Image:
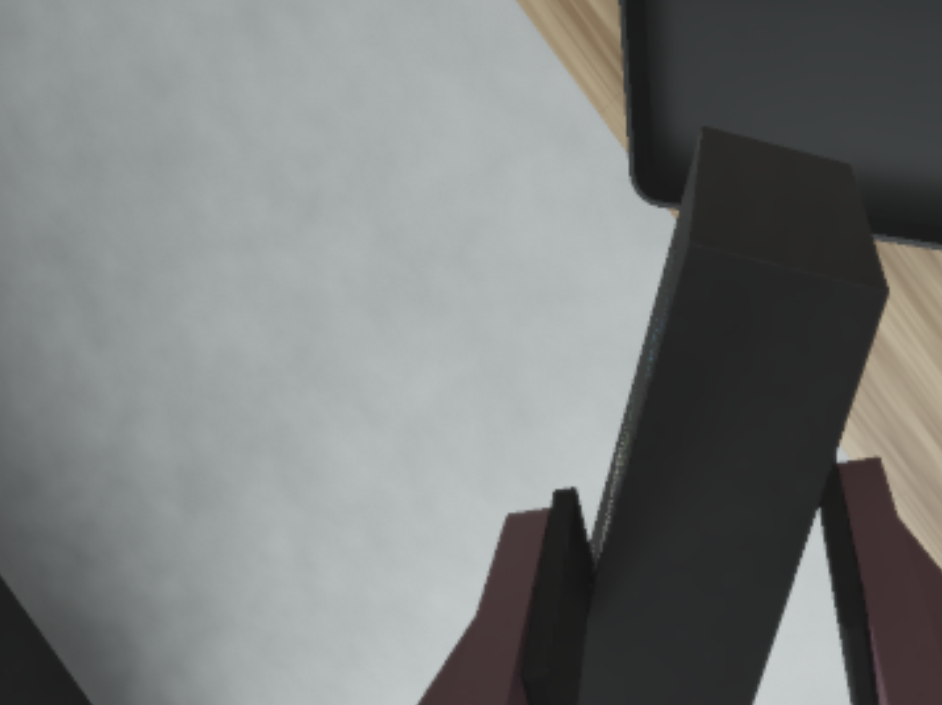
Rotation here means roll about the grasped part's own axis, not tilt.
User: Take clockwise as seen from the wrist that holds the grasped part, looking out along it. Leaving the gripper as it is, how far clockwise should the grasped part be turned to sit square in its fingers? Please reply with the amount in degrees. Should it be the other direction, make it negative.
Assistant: -23
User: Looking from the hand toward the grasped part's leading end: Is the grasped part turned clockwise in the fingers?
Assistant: Yes
